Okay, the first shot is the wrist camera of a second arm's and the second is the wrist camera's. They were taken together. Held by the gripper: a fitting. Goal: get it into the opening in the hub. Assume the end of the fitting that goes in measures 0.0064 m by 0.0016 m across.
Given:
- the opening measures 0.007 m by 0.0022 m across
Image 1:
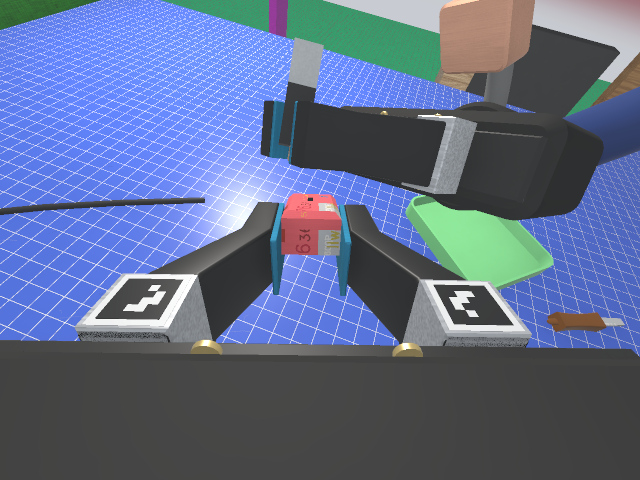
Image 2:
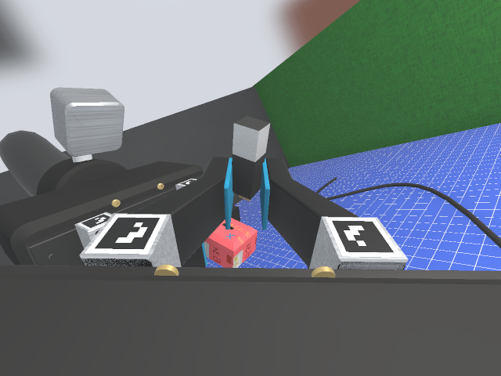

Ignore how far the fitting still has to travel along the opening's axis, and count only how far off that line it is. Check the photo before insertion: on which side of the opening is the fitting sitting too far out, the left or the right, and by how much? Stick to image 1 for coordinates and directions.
The left, 8.7 mm
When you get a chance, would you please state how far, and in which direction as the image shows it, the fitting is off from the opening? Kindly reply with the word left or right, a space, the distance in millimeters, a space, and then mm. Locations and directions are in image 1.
left 8.7 mm
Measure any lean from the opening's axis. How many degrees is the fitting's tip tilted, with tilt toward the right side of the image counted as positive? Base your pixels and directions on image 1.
-9°
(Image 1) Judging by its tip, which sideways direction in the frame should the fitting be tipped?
Right
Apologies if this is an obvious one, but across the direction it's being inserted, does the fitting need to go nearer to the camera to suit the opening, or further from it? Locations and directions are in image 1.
nearer
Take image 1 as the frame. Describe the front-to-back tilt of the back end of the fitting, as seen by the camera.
Leaning away from the camera
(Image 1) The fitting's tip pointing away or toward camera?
toward
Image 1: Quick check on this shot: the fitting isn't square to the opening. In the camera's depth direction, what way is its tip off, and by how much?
Toward the camera, 7°
